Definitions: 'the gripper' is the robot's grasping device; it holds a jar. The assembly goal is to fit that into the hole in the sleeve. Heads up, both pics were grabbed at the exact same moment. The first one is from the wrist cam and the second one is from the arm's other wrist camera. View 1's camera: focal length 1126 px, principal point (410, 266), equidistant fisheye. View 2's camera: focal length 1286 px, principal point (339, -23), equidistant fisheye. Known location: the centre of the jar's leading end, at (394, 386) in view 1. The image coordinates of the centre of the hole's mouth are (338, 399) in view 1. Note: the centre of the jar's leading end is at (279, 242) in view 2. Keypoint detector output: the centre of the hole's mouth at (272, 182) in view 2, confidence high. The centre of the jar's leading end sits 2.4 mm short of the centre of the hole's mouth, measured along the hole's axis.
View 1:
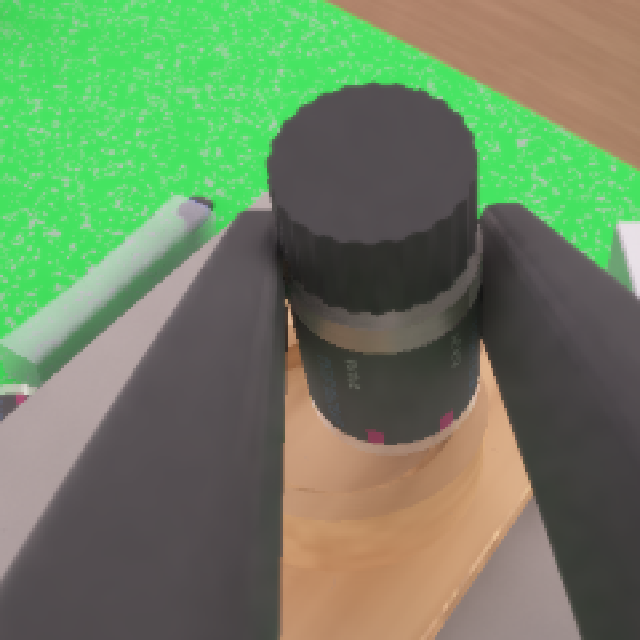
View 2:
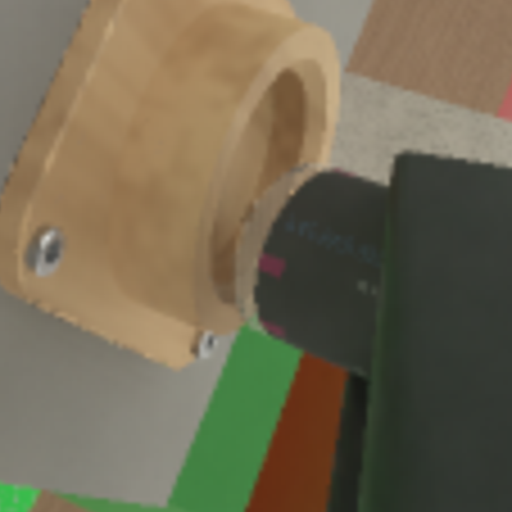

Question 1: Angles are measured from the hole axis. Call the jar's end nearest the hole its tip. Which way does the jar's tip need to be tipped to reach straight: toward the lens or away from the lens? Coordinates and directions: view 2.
Toward the lens, by 14°.
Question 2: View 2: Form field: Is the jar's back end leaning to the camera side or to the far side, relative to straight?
The back end leans 14° to the camera side.
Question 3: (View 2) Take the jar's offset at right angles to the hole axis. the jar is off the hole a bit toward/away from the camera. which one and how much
away, 3.2 mm
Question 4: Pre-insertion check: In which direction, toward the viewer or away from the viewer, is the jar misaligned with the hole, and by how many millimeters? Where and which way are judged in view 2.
Away from the viewer, 3.2 mm
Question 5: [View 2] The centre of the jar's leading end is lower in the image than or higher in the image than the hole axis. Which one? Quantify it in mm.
6.7 mm lower
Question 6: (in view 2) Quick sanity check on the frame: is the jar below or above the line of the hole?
Below
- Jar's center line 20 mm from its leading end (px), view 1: (386, 301)
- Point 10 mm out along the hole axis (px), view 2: (347, 208)
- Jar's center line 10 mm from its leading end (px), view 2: (346, 269)
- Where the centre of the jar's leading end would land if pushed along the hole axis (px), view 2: (262, 236)
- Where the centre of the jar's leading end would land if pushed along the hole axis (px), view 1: (394, 398)
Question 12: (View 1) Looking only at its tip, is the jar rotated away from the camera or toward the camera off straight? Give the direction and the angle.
Away from the camera, 14°
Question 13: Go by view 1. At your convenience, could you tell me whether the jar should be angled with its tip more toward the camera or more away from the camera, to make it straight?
Toward
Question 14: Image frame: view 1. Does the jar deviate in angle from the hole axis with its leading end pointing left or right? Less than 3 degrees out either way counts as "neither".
Right
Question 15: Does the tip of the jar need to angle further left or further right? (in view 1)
Further left
